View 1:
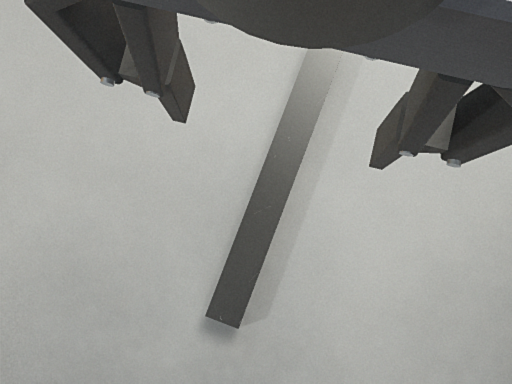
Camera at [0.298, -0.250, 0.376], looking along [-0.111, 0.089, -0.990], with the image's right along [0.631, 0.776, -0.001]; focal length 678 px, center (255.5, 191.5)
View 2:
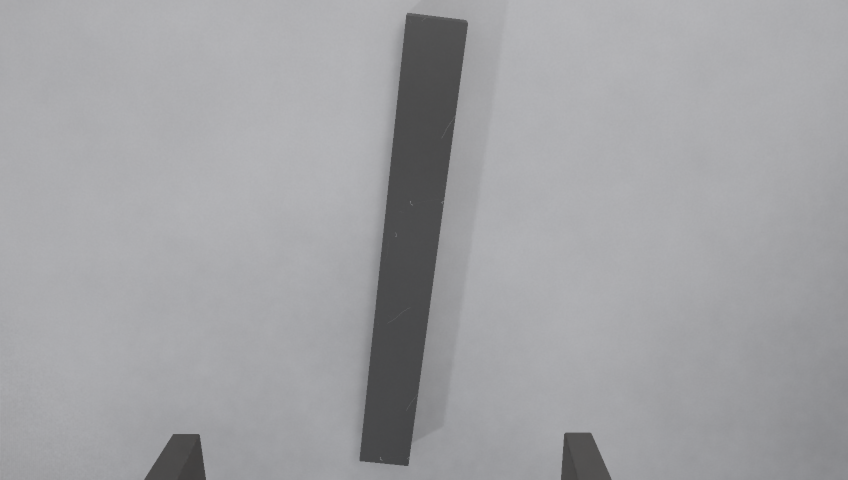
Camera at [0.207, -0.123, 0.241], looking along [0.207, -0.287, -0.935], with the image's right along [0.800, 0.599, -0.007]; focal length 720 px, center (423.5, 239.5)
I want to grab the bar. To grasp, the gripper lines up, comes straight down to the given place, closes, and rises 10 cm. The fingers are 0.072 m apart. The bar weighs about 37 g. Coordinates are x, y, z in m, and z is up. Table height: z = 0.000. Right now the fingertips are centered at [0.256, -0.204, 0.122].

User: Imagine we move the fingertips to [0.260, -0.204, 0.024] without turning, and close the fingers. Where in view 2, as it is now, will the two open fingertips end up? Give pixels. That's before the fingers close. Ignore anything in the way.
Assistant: [301, 281] and [519, 279]

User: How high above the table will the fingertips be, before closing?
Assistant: 0.024 m

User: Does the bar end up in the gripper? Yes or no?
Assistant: No
